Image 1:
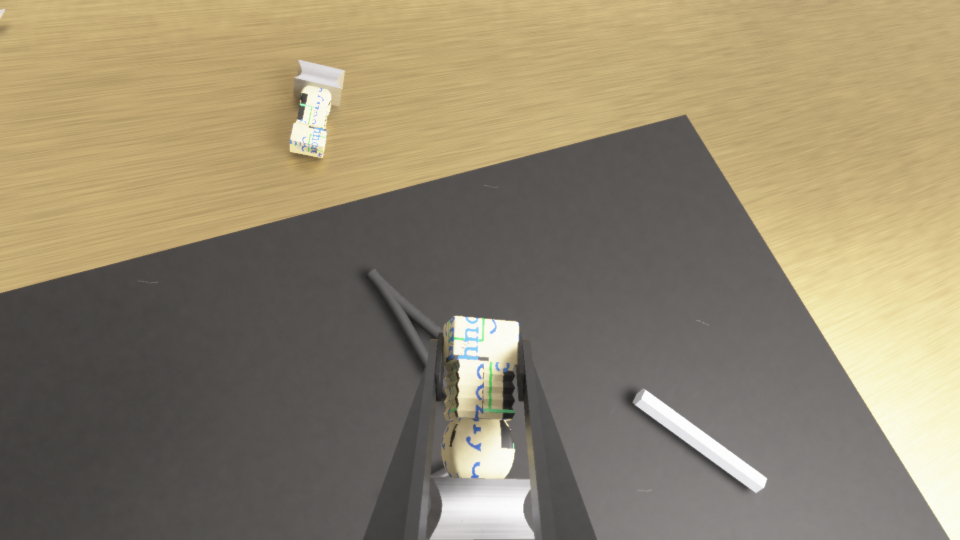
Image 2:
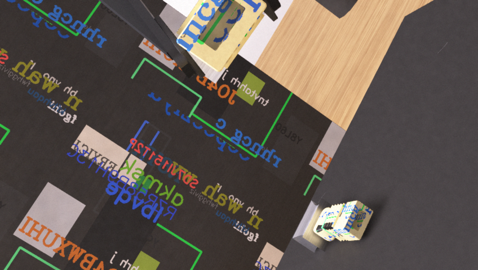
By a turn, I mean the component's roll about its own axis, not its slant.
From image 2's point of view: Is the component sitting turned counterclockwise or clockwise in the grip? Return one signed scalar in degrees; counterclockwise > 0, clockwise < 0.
17
